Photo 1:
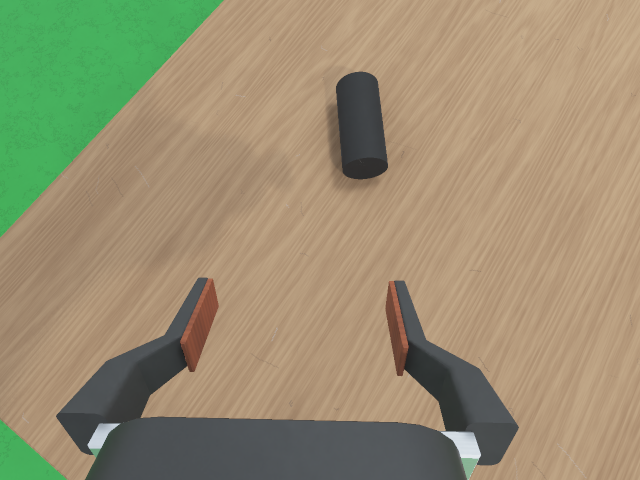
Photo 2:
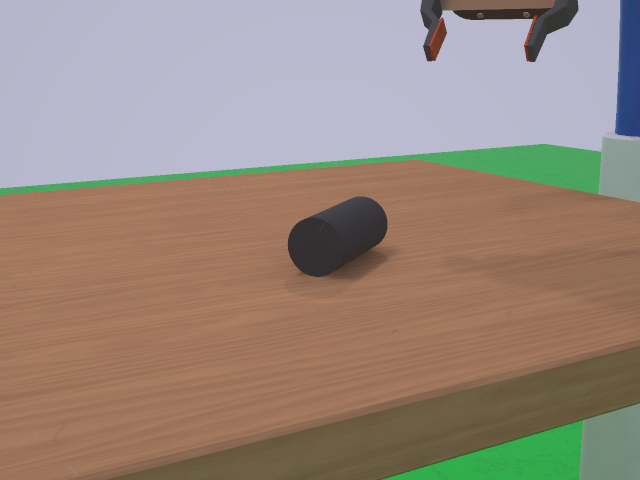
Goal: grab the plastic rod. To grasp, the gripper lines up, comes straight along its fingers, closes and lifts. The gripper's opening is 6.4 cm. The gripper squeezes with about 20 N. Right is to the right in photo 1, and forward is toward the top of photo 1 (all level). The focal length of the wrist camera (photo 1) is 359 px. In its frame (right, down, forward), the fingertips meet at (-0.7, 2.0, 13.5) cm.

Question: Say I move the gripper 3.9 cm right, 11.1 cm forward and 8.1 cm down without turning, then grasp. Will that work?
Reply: No.

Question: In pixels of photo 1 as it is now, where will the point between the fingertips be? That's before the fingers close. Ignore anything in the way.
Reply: (368, 146)

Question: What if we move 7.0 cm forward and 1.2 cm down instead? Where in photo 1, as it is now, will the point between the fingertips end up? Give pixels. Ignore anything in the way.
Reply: (305, 145)

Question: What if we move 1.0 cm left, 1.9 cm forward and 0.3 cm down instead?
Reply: (277, 245)

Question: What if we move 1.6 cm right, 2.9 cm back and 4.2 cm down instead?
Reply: (340, 367)

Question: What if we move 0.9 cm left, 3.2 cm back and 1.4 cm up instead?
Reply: (268, 387)

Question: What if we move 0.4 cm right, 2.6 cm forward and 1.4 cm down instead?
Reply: (313, 238)
